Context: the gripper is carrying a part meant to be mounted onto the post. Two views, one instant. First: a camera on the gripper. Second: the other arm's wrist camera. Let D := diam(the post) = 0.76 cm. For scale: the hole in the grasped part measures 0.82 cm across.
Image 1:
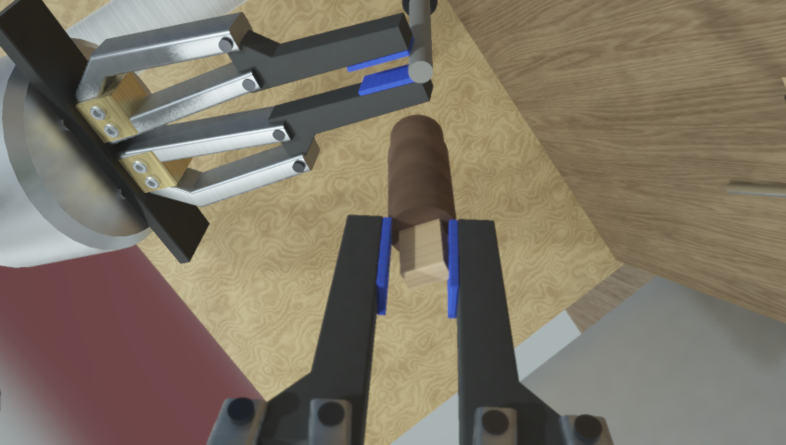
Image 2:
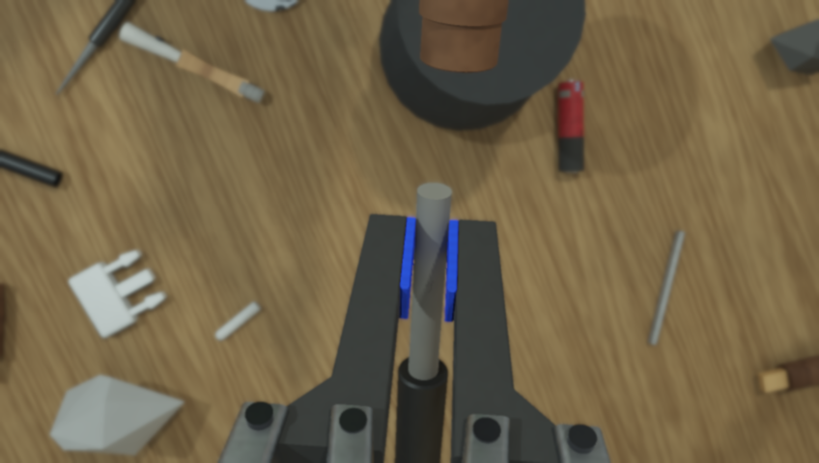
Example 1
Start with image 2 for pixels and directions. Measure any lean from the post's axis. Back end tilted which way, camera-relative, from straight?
Away from the camera.
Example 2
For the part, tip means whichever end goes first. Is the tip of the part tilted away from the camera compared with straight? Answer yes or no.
no
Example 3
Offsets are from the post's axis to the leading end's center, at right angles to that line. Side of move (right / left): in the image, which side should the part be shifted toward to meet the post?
Left
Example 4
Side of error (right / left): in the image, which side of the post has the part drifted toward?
Right
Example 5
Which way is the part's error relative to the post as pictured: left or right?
Right
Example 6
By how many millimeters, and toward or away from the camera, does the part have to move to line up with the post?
2.5 mm away from the camera.
